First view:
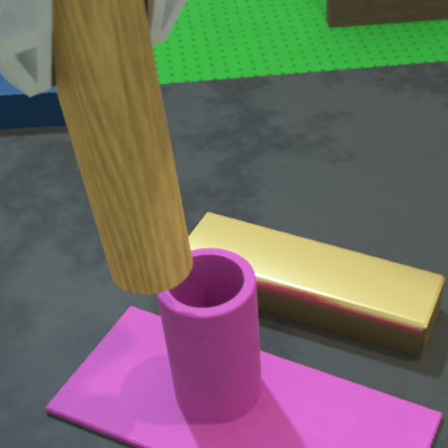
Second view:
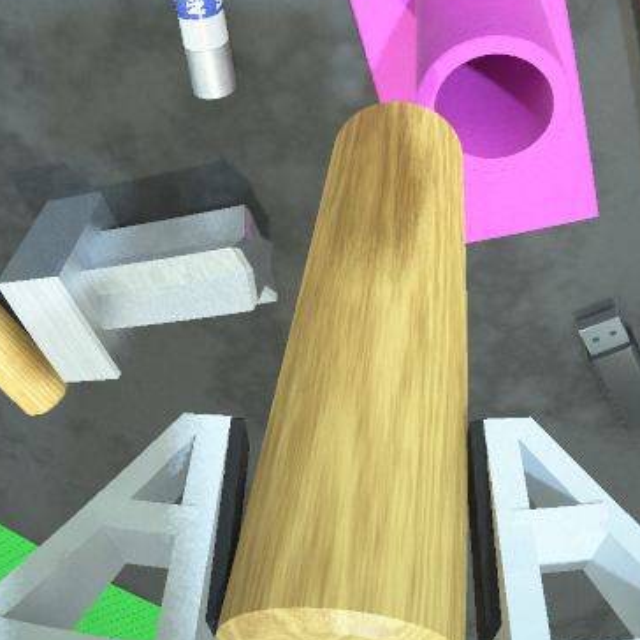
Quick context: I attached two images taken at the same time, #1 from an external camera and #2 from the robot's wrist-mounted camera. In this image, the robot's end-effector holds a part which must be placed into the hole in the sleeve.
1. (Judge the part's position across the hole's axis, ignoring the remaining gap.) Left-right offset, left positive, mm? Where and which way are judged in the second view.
16 mm
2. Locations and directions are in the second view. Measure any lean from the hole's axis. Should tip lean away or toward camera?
toward
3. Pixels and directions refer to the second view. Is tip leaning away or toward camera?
away
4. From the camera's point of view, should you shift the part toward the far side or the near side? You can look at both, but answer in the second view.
The far side
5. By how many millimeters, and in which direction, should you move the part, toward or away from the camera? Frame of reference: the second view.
2 mm away from the camera
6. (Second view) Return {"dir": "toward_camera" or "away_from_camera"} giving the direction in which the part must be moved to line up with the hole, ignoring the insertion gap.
{"dir": "away_from_camera"}
